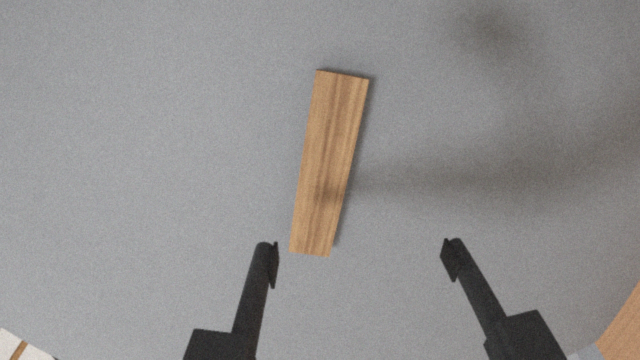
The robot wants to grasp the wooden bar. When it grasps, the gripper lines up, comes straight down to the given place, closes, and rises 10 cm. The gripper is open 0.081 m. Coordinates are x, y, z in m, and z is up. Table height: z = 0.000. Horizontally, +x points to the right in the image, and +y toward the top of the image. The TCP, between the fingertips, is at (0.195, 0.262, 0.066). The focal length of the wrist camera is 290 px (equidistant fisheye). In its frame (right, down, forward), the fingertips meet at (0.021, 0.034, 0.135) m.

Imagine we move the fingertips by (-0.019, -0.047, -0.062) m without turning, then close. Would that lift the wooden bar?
Yes.

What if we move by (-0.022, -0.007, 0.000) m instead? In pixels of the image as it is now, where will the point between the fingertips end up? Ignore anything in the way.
(318, 262)

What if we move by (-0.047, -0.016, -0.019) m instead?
(273, 251)

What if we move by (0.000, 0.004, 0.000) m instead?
(364, 244)

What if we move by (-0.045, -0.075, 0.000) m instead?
(282, 338)
